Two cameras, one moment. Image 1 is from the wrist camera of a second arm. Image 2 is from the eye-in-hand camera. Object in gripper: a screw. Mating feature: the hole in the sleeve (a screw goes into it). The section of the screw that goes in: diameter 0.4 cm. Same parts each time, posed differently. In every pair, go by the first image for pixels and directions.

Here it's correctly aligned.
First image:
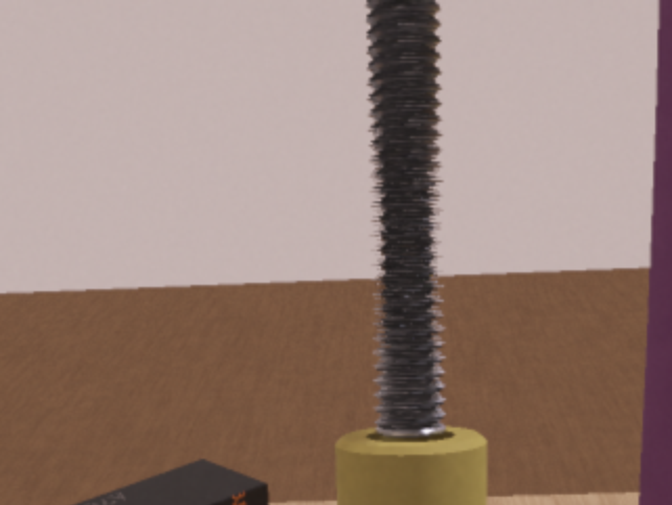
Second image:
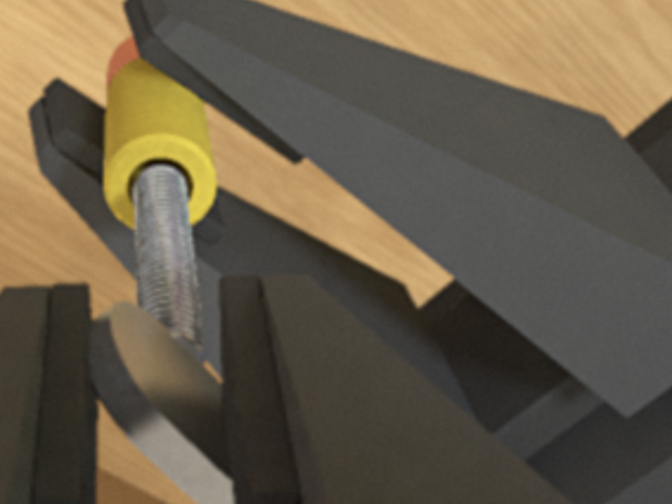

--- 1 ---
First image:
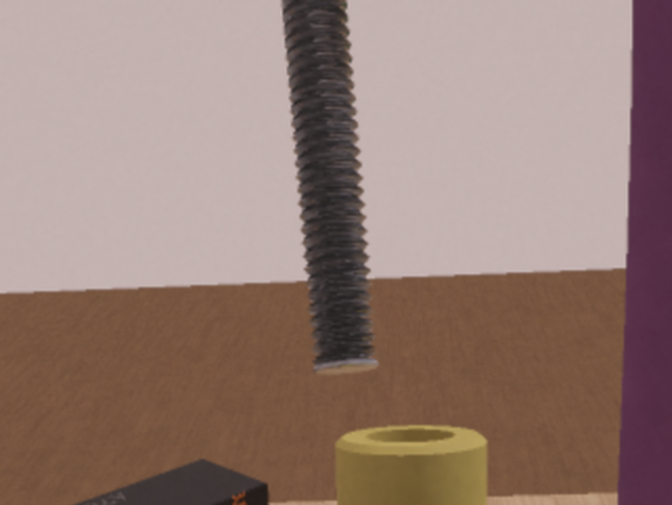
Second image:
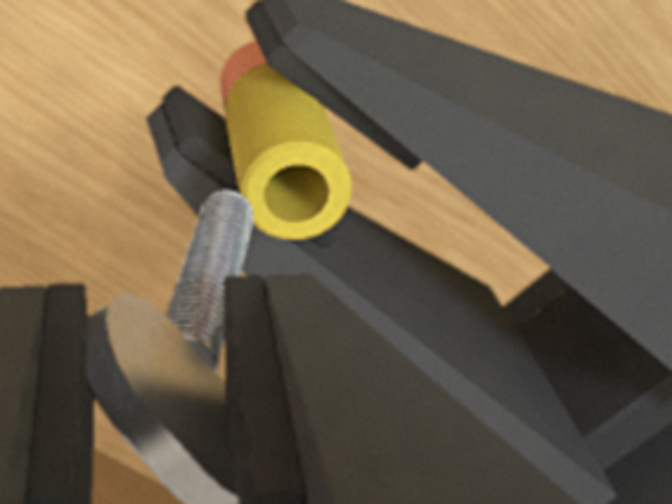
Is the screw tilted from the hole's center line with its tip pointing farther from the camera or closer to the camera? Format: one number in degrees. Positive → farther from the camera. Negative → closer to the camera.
-11.0
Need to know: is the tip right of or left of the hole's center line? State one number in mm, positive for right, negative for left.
-4
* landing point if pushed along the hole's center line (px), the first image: (347, 426)
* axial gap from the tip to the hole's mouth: 3 mm

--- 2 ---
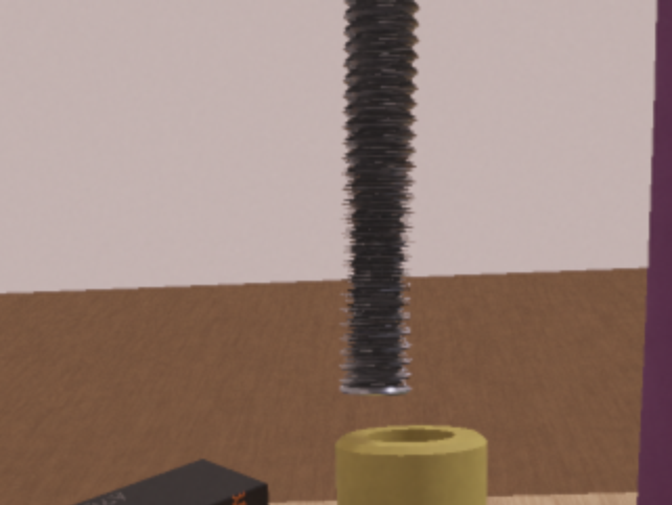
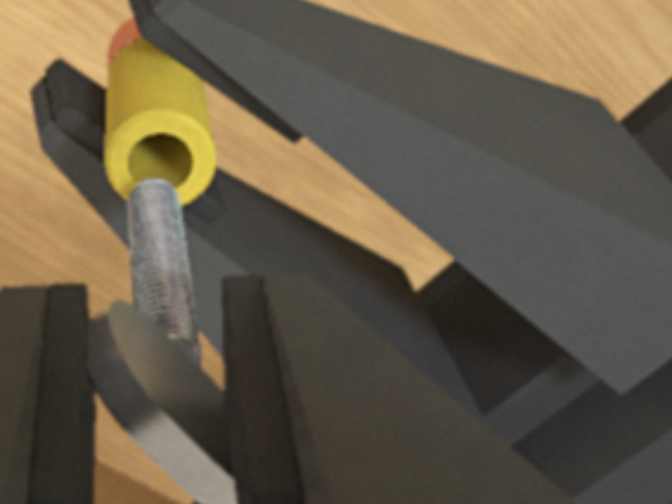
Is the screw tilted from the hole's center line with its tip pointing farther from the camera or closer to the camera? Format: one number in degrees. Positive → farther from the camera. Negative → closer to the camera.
-0.9
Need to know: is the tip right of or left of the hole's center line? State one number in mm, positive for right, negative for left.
-2
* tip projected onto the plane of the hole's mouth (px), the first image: (376, 438)
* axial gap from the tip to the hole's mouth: 3 mm

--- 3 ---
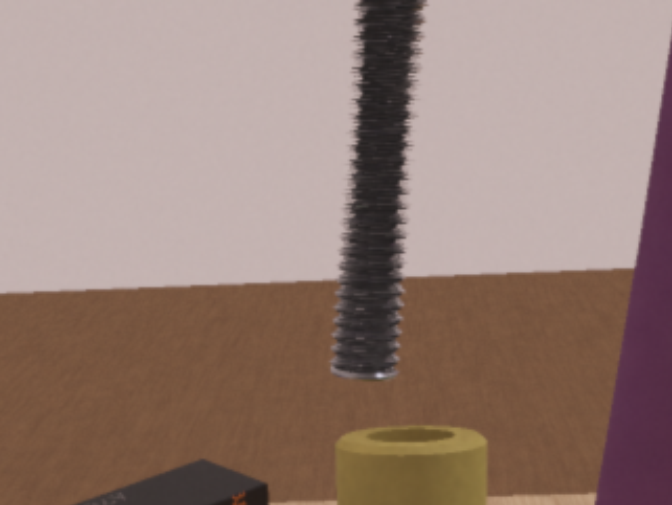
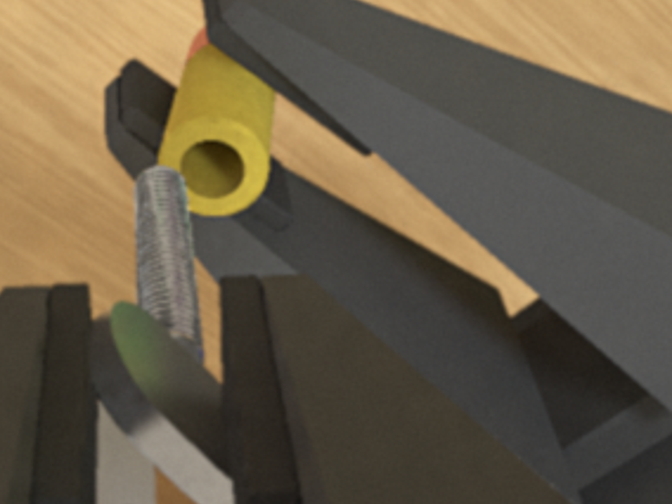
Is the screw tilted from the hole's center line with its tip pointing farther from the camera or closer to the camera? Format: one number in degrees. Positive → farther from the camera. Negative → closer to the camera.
6.1
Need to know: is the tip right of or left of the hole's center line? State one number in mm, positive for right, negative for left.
-3
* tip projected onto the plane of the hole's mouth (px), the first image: (365, 430)
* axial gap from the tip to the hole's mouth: 3 mm

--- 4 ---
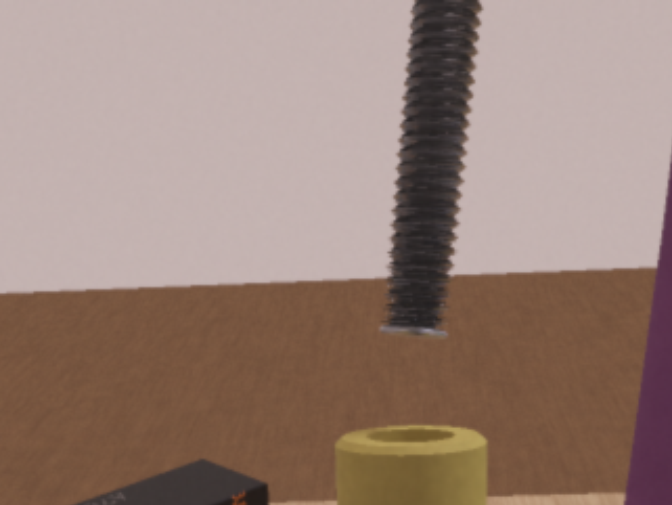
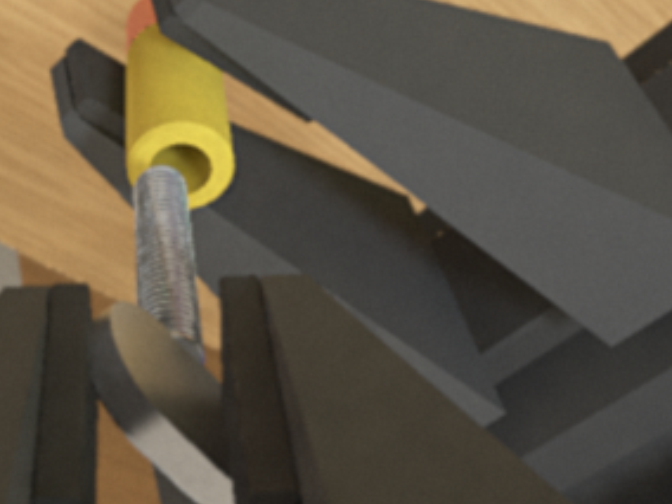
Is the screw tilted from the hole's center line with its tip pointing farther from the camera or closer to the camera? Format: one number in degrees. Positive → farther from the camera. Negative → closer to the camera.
-6.2
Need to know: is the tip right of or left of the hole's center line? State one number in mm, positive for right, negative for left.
0
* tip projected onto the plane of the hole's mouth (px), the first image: (414, 428)
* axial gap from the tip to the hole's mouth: 5 mm
